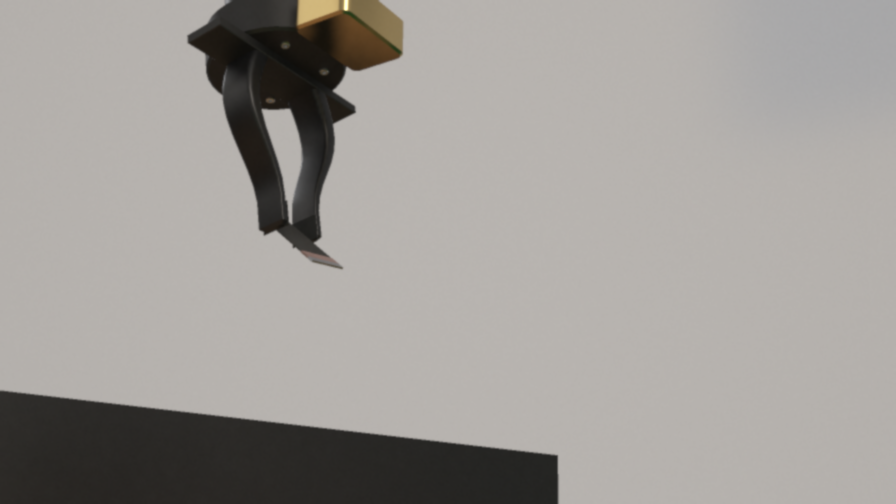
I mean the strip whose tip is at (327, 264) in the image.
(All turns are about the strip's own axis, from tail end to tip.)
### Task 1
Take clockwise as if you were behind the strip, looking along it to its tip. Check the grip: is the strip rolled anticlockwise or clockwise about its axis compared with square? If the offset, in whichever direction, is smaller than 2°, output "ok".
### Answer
clockwise
